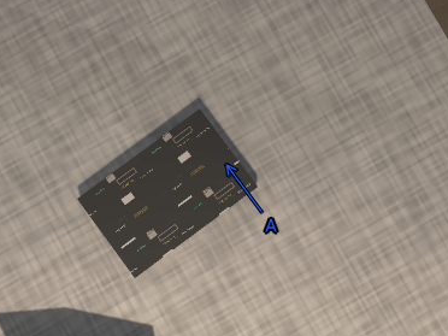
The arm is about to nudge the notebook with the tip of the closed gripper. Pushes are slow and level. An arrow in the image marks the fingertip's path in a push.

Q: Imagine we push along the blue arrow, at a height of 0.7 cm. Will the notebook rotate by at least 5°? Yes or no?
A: Yes
